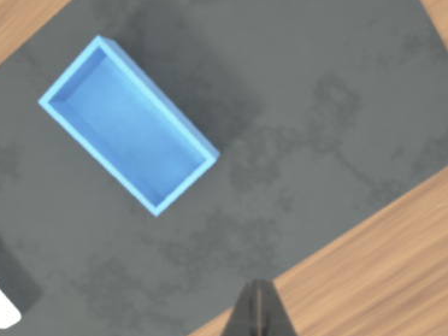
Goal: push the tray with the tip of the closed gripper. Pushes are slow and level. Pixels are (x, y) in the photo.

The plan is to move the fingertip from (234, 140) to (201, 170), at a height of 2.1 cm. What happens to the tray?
It slides, and turns clockwise by about 15° (seen from above).
